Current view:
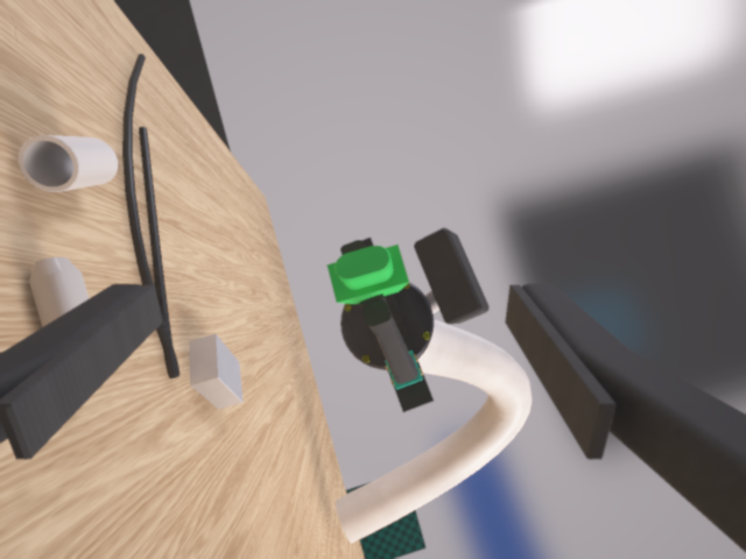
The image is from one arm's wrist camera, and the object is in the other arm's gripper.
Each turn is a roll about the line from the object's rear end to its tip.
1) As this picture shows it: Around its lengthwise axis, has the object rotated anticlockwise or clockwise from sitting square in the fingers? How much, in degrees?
clockwise, 5 degrees
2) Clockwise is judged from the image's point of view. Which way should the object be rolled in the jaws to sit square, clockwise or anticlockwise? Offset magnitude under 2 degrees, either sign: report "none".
anticlockwise
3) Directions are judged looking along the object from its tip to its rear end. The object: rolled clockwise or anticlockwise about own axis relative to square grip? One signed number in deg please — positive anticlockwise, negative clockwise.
-5
